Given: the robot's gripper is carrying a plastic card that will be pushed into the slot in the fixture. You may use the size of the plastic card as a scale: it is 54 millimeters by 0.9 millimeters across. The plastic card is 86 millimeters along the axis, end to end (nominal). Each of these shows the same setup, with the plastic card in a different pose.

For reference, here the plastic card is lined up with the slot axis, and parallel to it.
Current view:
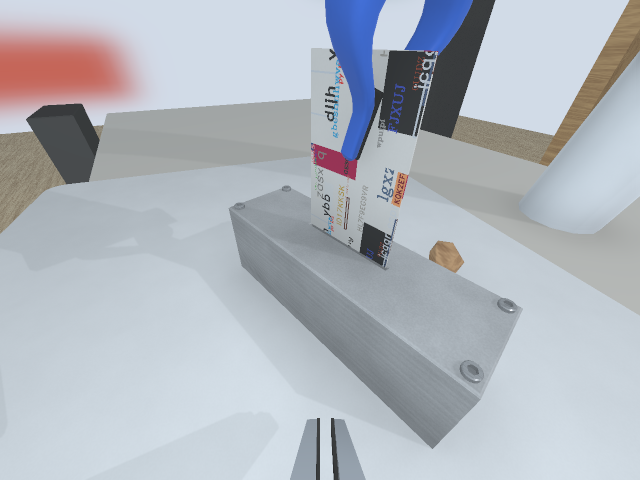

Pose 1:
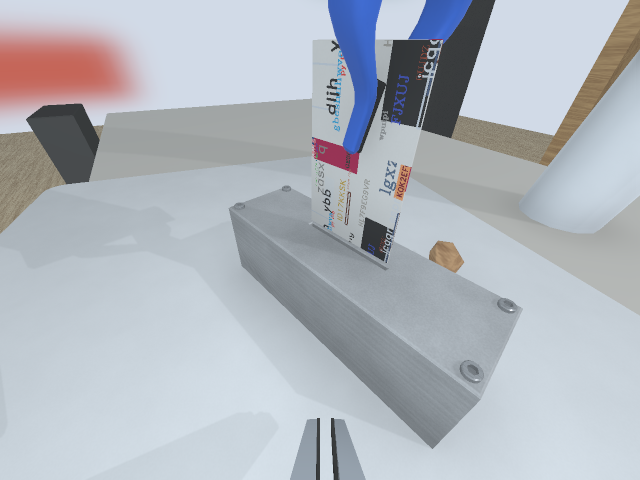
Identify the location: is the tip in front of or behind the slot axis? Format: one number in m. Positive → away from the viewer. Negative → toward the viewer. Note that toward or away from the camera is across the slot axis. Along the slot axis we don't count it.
0.000
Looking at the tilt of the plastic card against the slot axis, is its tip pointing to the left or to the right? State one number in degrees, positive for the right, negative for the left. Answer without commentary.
-0.4
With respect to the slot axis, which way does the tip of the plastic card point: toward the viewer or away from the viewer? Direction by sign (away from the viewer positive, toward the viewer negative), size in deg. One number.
-0.5
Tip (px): (345, 239)
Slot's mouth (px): (344, 243)
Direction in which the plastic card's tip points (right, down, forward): [-0.03, 0.80, 0.60]

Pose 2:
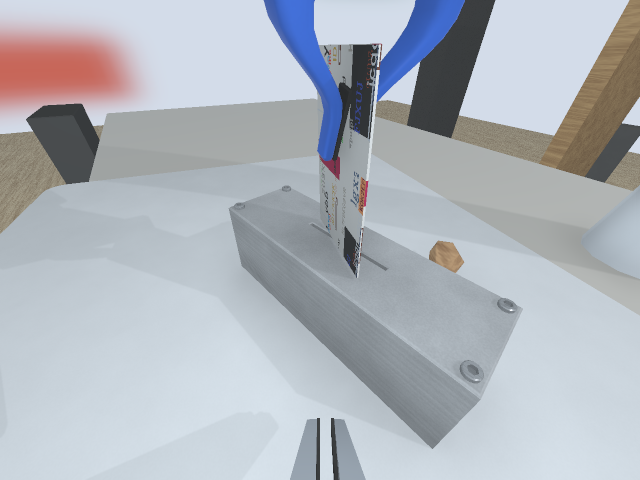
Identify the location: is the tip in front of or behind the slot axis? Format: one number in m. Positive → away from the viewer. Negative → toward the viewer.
-0.003
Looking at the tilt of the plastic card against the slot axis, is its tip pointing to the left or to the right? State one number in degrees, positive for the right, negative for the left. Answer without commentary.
2.3
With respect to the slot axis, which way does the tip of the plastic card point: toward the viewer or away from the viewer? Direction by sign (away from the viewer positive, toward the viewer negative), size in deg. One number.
0.9
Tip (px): (336, 243)
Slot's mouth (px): (344, 243)
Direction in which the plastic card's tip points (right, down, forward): [0.02, 0.79, 0.61]

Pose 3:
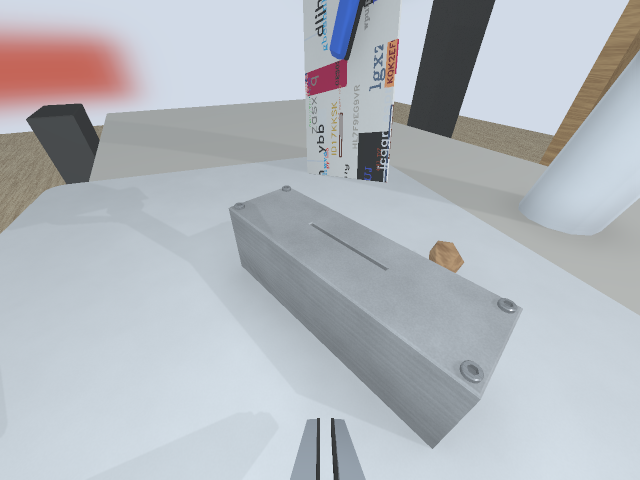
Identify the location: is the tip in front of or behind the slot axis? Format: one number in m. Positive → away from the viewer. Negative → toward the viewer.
0.005
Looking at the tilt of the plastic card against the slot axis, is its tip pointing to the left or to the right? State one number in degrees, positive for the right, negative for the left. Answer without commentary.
3.6
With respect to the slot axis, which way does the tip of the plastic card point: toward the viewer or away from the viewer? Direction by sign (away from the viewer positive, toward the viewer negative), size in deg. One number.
-16.8
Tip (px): (341, 177)
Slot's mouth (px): (344, 243)
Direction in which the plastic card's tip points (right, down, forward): [0.01, 0.94, 0.34]

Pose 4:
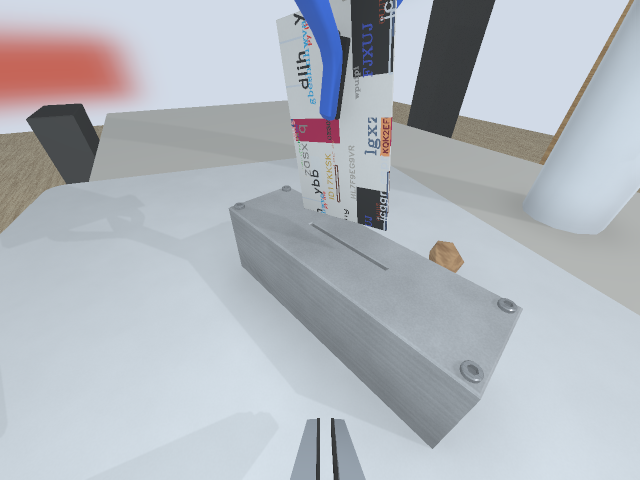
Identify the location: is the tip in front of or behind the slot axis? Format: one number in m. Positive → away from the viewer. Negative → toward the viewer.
0.003
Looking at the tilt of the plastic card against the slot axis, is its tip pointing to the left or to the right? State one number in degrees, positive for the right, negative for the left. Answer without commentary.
7.8
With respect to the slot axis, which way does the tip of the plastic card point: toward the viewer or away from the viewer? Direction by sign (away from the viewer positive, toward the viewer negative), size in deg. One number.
-4.7
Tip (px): (340, 218)
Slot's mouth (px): (344, 243)
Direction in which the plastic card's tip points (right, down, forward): [0.10, 0.85, 0.52]

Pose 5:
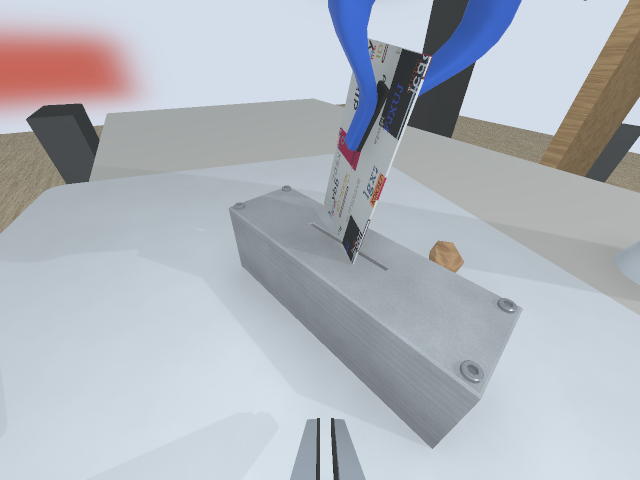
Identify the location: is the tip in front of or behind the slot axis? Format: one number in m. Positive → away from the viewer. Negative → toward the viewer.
0.008
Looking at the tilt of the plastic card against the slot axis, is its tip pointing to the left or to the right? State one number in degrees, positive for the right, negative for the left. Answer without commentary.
-9.2
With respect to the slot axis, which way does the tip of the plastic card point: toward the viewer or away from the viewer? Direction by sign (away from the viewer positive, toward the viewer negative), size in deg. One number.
2.8
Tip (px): (336, 230)
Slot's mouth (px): (344, 243)
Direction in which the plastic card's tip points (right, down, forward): [-0.17, 0.74, 0.65]

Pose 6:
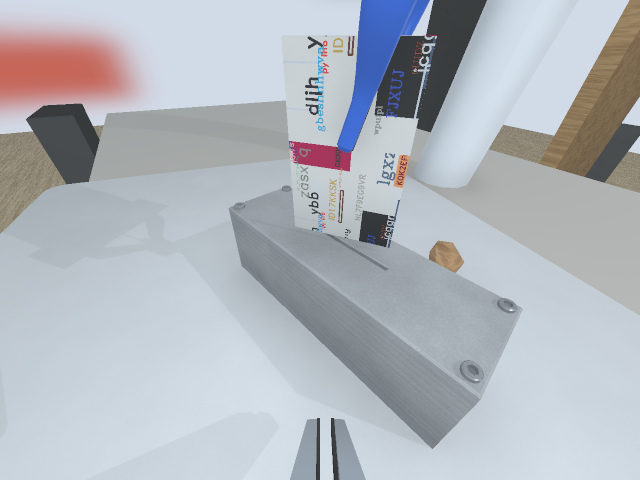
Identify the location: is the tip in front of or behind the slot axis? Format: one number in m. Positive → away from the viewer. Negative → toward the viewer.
0.001
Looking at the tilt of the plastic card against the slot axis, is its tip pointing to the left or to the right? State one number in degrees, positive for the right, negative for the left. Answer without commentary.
0.9
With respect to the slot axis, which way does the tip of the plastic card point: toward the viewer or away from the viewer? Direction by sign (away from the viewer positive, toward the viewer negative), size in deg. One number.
1.3
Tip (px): (339, 236)
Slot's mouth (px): (344, 243)
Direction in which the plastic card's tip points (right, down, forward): [0.00, 0.78, 0.62]

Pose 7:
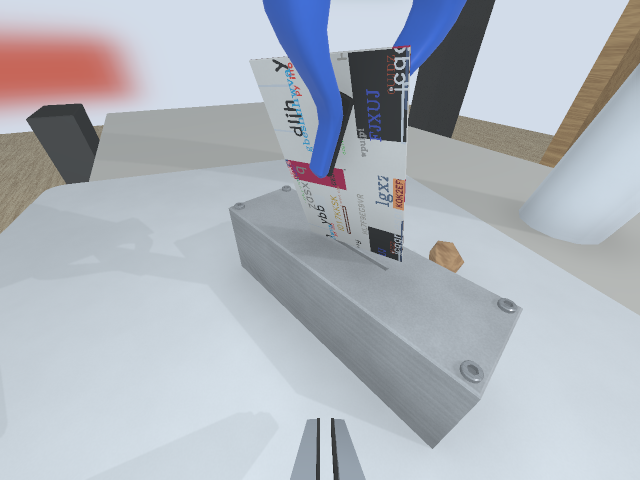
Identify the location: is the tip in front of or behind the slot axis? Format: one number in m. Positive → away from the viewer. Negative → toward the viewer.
-0.004
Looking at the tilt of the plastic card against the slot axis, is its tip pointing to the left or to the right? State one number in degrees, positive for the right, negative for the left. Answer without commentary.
11.7
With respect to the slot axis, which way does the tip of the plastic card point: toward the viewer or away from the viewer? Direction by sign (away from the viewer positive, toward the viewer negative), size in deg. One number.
14.0
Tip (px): (352, 244)
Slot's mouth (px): (344, 243)
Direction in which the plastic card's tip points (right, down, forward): [0.22, 0.64, 0.74]
